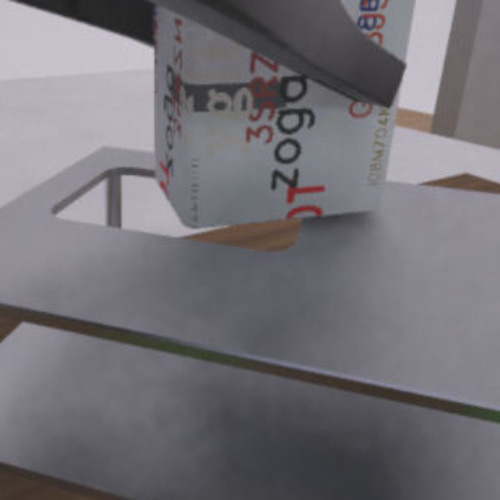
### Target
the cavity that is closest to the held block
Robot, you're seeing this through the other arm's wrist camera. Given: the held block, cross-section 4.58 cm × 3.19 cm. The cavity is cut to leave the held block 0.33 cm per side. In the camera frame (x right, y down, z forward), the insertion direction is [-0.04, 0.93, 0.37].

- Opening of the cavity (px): [186, 202]
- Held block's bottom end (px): [262, 191]
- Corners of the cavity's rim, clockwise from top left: [40, 215], [113, 164], [310, 190], [291, 255]
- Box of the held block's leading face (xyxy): [152, 162, 386, 230]
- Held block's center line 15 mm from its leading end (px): [266, 129]
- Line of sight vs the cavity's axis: 69°
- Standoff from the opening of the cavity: 1.3 mm
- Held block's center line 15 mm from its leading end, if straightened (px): [267, 129]
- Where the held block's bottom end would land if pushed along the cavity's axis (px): [261, 197]

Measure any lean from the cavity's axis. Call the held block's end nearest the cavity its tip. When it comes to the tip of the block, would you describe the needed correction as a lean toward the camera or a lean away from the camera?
Toward

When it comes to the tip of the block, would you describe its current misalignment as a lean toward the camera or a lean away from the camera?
Away

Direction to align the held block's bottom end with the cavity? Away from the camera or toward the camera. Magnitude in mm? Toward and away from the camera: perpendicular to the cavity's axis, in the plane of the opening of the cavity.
6.5 mm toward

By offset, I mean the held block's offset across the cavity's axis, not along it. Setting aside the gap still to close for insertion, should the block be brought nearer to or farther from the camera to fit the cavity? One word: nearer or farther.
nearer

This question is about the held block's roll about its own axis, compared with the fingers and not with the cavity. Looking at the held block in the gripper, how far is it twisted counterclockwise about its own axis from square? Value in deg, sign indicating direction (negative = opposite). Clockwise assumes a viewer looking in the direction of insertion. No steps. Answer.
-27

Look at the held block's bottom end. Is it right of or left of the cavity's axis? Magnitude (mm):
17.3 mm right

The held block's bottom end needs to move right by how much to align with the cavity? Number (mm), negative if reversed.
-17.3

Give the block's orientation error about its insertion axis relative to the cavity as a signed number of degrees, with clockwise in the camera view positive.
-32°

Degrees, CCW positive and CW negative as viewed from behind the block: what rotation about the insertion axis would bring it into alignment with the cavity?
-32°
